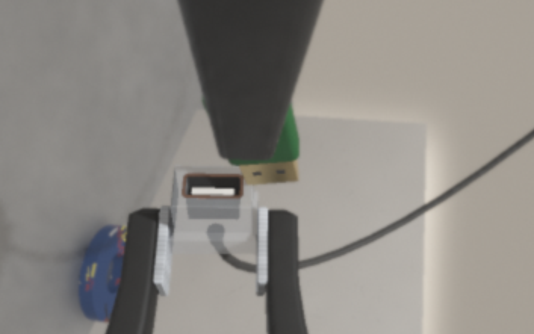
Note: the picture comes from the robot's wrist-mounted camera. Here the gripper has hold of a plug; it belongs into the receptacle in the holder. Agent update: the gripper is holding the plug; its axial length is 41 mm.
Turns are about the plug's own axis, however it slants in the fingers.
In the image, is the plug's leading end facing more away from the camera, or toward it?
Away
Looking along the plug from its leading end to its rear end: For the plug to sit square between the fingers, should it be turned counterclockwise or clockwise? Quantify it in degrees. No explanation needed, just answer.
0°
